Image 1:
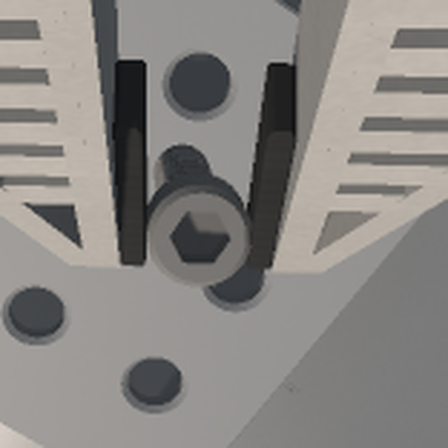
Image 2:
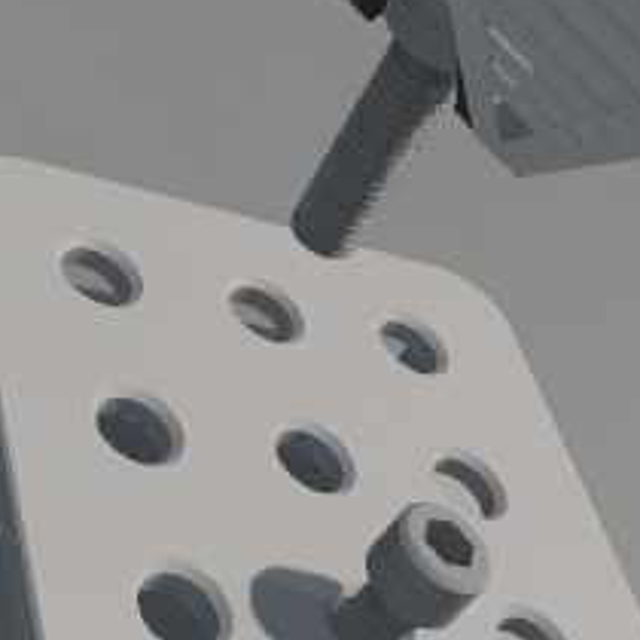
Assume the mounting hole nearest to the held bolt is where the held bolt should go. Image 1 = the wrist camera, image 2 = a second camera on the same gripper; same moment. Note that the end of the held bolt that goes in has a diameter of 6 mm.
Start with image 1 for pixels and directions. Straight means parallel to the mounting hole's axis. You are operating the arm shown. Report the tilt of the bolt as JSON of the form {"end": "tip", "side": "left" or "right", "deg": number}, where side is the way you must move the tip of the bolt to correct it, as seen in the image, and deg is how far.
{"end": "tip", "side": "right", "deg": 3}
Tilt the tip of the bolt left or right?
Right
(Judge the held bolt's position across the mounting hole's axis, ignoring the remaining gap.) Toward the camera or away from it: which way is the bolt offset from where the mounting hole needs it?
Away
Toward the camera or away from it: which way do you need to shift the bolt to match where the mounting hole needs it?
Toward
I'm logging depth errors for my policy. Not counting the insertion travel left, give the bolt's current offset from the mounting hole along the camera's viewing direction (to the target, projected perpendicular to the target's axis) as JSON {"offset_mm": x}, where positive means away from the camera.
{"offset_mm": 0.8}
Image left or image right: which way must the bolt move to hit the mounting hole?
Image right
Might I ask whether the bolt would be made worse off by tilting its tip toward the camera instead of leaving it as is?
No
